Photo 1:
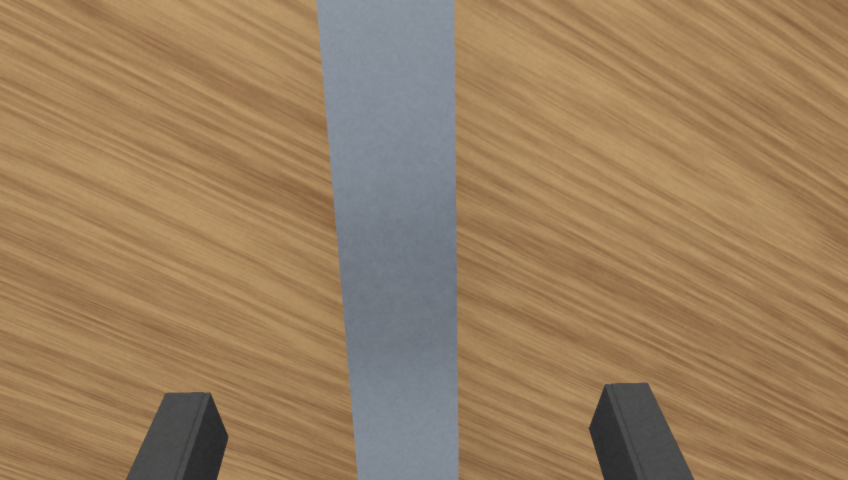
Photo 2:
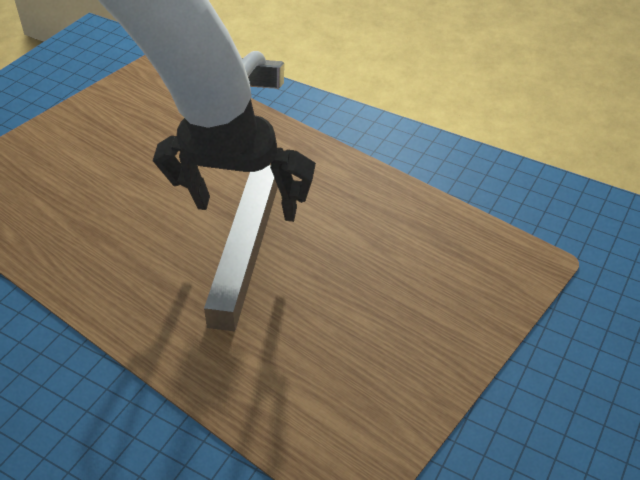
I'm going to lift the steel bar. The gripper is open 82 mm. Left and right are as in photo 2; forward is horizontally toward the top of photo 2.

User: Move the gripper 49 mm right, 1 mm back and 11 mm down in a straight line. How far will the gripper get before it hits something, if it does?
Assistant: All the way
